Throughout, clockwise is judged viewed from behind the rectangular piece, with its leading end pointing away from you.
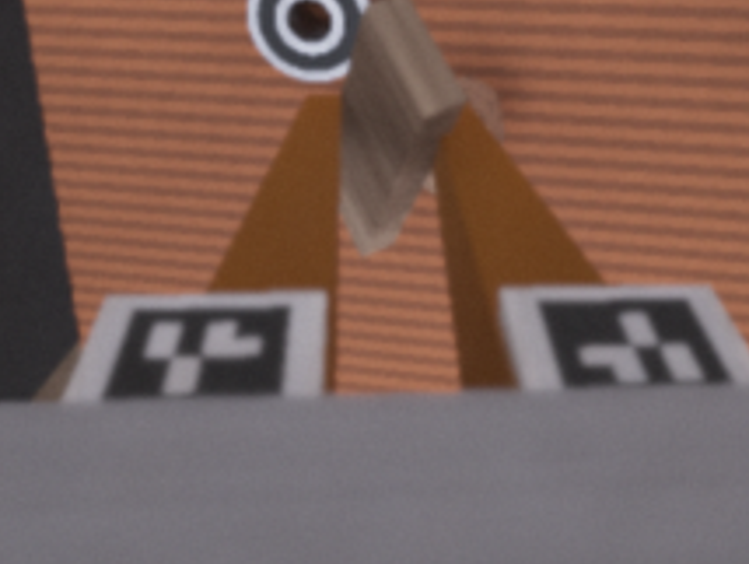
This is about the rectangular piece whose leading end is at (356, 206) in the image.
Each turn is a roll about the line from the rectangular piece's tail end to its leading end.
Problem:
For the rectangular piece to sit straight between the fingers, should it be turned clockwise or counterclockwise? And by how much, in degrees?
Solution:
26 degrees clockwise
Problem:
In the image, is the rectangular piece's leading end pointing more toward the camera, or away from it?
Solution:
away
